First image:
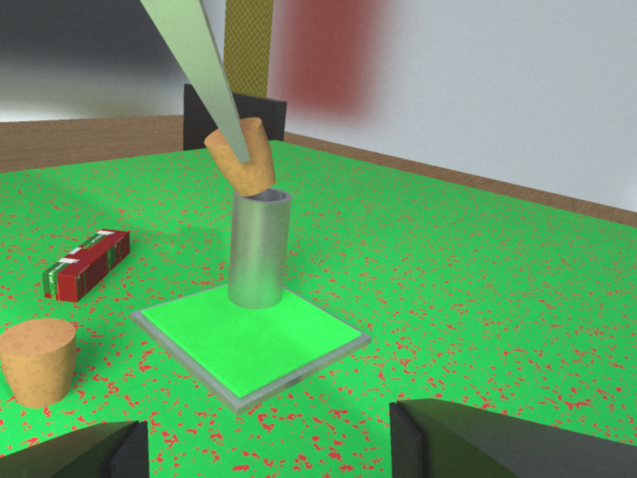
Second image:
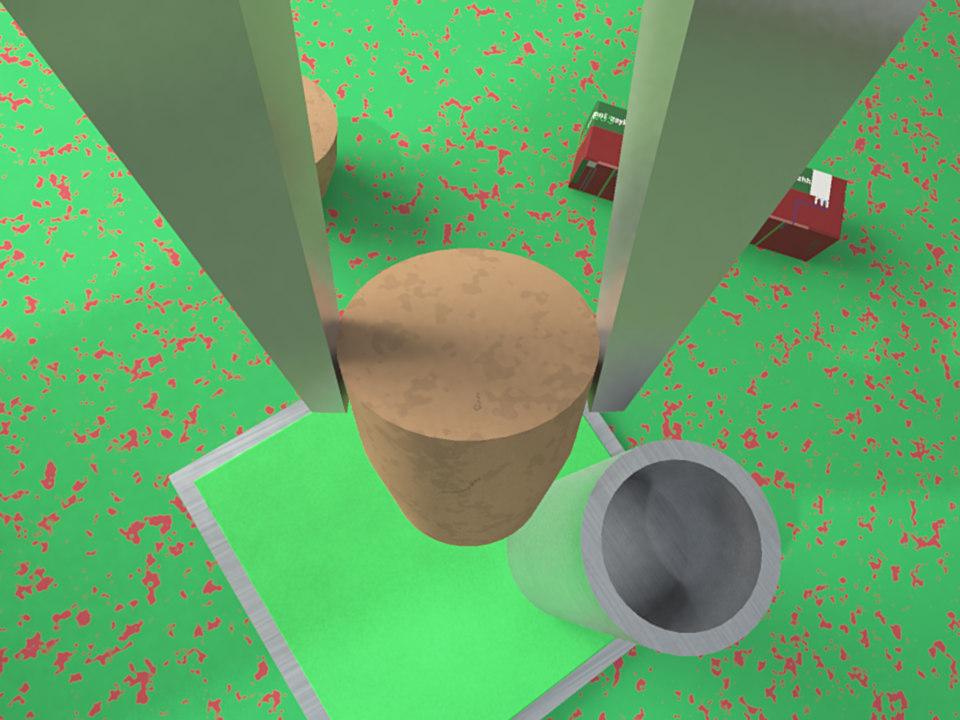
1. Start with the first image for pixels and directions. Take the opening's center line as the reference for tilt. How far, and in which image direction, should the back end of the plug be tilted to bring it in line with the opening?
25° to the right
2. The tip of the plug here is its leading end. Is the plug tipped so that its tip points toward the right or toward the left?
Its tip points toward the right.
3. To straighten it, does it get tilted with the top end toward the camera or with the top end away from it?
Top away
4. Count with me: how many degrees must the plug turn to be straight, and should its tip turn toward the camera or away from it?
11 degrees, toward the camera.
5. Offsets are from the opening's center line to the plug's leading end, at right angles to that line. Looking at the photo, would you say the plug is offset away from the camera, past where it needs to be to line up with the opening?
No
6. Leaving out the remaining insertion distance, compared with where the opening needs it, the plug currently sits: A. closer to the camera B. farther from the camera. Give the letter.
A
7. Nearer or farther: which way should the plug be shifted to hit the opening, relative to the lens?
Farther
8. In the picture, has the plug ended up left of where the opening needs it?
Yes
